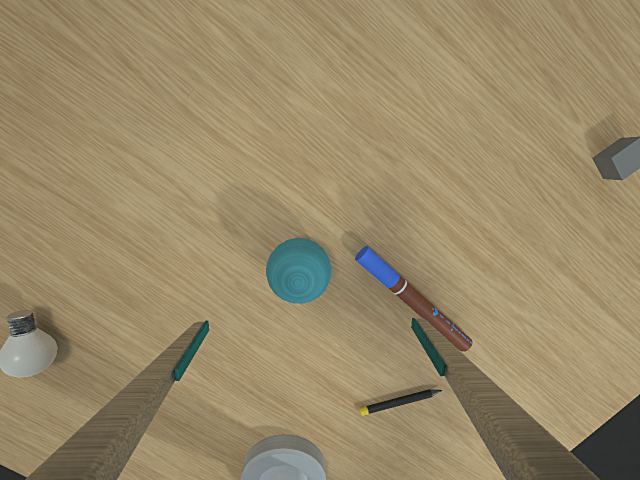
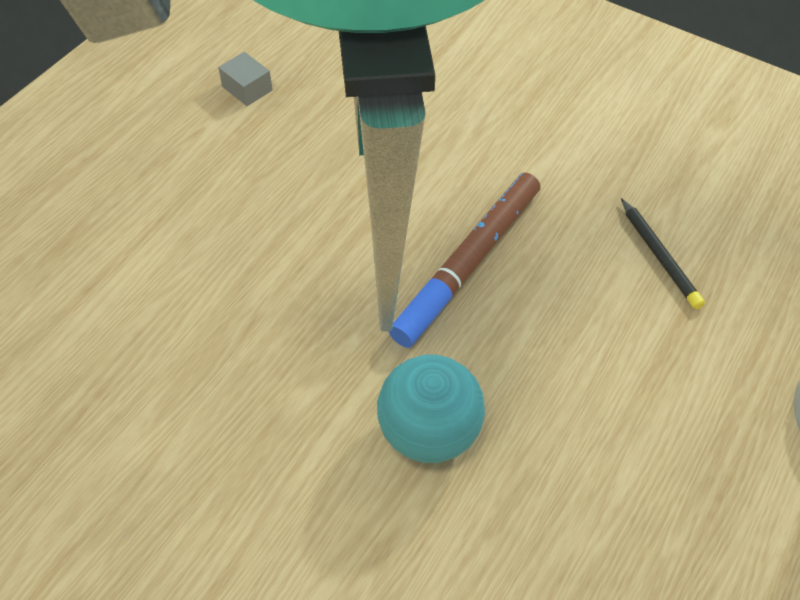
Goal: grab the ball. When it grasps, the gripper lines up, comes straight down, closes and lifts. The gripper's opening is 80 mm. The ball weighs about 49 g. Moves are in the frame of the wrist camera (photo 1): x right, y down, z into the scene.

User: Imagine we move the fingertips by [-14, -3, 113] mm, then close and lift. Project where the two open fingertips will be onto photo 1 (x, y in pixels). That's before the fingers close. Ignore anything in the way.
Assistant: [243, 280] and [349, 279]

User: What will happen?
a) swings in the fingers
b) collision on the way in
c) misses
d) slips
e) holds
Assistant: d
